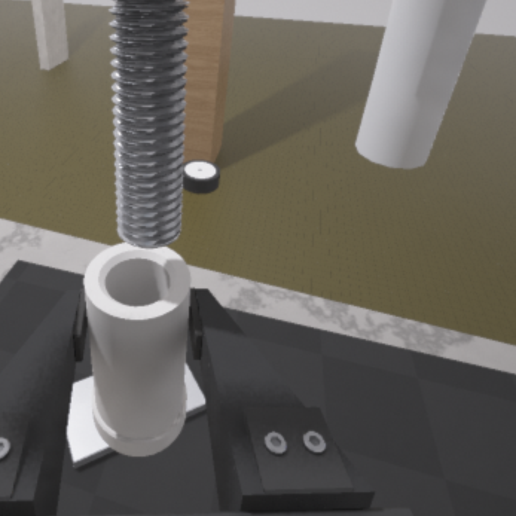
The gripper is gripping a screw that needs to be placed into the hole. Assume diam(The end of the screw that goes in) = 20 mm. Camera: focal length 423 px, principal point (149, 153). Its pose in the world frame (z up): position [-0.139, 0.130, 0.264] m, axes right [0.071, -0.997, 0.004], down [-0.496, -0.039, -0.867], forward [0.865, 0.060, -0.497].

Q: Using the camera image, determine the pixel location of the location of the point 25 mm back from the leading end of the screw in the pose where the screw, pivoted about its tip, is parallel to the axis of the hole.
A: (149, 159)
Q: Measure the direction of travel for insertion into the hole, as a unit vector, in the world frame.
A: [-0.03, 0.00, -1.00]
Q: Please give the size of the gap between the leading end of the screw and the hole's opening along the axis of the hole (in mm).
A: 16.7
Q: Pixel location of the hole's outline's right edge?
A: (170, 275)
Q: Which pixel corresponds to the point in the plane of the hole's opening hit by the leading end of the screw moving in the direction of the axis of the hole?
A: (149, 271)
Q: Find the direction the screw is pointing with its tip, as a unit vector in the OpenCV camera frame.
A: [0.00, 0.90, 0.43]
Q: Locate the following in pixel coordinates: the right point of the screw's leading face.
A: (178, 230)
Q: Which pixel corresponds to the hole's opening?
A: (137, 276)
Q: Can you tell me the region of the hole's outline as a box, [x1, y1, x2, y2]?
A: [104, 253, 170, 301]
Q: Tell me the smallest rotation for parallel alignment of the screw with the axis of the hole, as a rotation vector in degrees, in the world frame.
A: [0, -3, 0]
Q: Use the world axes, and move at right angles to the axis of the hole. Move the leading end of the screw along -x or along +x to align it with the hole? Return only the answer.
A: -x
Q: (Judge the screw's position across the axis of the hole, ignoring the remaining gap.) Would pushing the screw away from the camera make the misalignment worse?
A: Yes
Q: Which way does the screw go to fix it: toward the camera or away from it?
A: Toward the camera, 2.3 mm.
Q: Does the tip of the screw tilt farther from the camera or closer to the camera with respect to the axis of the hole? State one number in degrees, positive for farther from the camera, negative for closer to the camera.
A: -3
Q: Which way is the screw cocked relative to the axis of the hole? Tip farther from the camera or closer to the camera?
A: Closer
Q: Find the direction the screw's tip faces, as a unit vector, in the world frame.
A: [-0.08, -0.01, -1.00]
